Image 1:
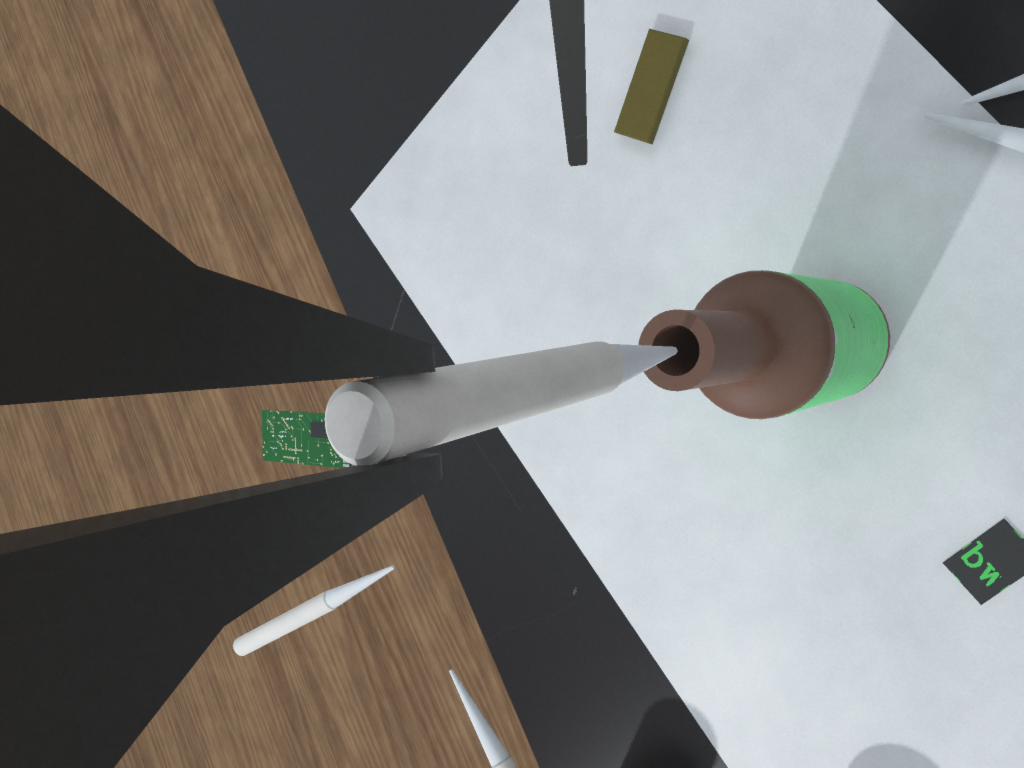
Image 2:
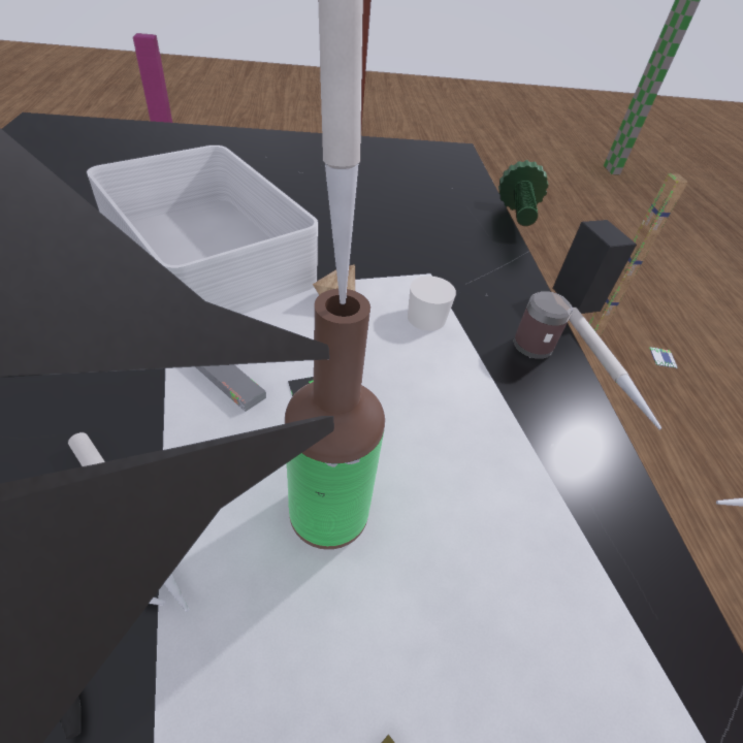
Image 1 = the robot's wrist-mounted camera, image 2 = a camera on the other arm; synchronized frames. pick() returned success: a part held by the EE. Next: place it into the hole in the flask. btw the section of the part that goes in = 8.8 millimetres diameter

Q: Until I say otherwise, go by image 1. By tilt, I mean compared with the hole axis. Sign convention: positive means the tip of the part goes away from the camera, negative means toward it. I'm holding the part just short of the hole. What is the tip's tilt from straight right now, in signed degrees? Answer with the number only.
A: 4.9
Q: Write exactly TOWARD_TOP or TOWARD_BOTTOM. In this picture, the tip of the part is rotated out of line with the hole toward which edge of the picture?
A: TOWARD_TOP
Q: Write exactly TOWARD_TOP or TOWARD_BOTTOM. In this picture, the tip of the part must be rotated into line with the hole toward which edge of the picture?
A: TOWARD_BOTTOM
